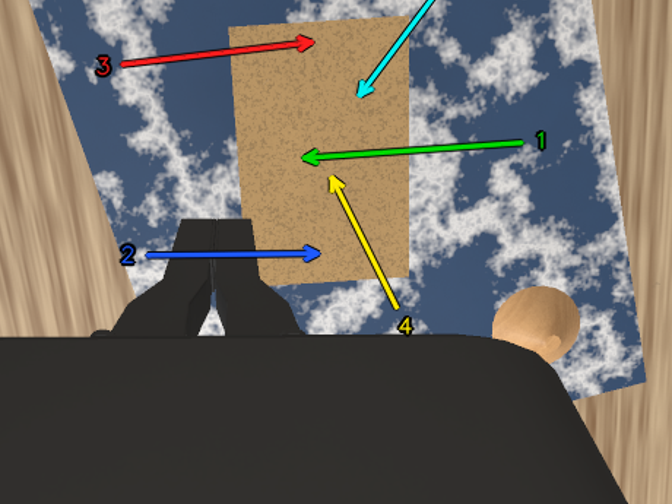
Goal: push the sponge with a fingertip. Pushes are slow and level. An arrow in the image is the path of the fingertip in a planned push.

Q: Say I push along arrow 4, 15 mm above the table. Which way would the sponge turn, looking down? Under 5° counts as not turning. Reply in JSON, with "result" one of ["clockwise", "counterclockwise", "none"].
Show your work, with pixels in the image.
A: The push goes from (396, 307) to (332, 178).
In the image, it goes mostly up.
The center of mass is at (319, 153).
The push's line passes through the center of mass.
Pushing up, through the center of mass, slides it with almost no turn.
Answer: {"result": "none"}
